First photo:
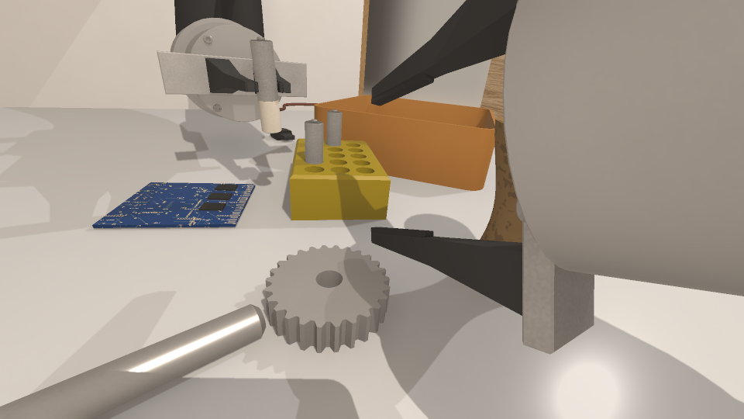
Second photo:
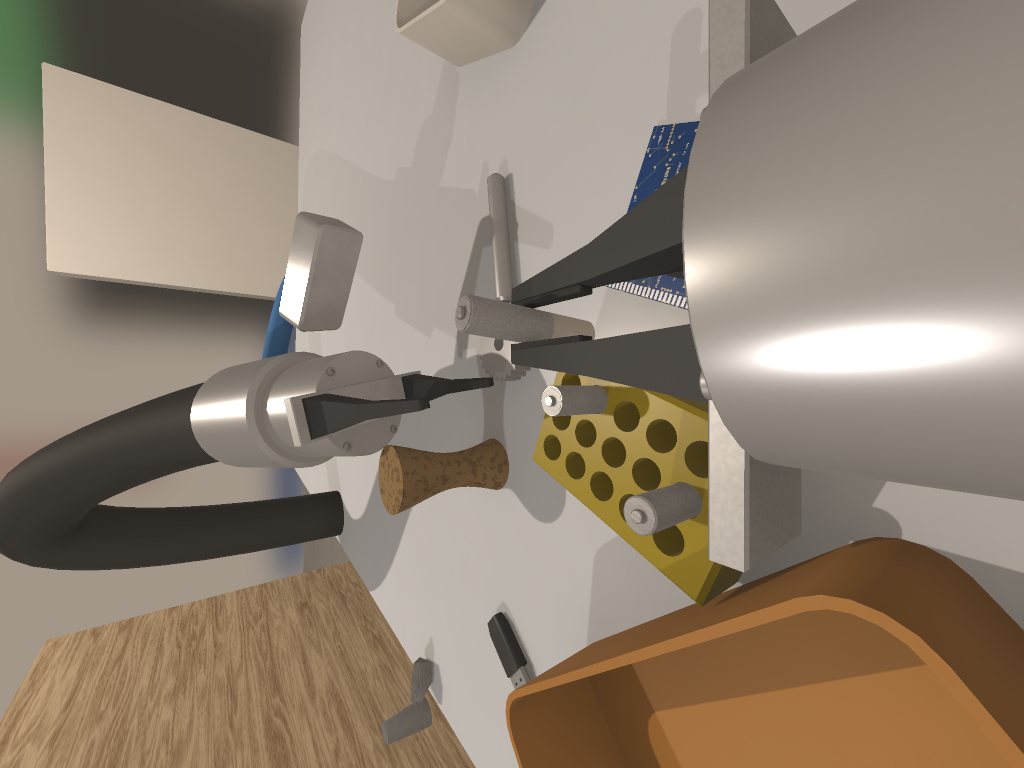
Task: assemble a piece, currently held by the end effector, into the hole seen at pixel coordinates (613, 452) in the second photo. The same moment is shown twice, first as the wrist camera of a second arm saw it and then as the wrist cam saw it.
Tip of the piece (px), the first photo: [271, 130]
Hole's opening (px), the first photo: [336, 155]
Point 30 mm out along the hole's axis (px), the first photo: [338, 107]
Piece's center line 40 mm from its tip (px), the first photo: [262, 49]
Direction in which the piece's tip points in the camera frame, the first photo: [-0.06, 0.85, 0.53]
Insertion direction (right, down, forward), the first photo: [-0.08, 0.90, 0.44]
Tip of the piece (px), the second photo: [584, 336]
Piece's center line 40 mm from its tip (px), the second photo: [475, 315]
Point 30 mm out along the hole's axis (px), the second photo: [551, 462]
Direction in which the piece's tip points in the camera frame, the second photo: [0.84, 0.08, 0.54]
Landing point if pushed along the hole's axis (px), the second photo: [616, 340]
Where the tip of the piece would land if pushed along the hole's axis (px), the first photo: [273, 160]
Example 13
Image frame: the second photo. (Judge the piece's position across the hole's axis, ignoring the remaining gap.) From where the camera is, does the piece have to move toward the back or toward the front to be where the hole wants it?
back
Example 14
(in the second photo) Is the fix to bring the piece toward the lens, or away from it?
Away from the lens, 3.3 mm.
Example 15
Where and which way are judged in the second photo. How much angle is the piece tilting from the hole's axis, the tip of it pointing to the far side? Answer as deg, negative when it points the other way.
-4
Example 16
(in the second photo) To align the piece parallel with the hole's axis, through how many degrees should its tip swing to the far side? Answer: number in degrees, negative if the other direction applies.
+4
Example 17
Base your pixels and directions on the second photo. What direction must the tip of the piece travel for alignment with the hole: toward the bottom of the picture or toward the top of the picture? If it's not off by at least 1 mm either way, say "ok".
Down
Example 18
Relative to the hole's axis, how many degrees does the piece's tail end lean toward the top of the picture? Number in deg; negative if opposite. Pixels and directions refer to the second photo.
+5
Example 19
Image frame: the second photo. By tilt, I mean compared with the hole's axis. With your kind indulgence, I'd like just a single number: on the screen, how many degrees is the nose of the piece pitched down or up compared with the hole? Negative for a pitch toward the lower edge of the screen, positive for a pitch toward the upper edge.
-5°
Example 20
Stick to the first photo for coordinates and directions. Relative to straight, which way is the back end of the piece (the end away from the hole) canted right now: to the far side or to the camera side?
Camera side
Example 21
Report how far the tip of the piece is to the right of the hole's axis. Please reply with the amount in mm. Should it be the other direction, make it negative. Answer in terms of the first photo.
-37.7
